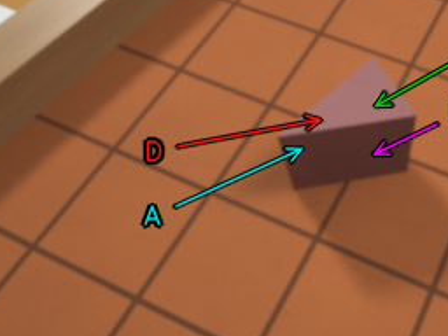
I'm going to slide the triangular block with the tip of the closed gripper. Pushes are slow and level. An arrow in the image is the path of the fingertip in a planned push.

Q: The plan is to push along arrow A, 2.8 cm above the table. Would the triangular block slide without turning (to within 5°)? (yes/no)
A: yes
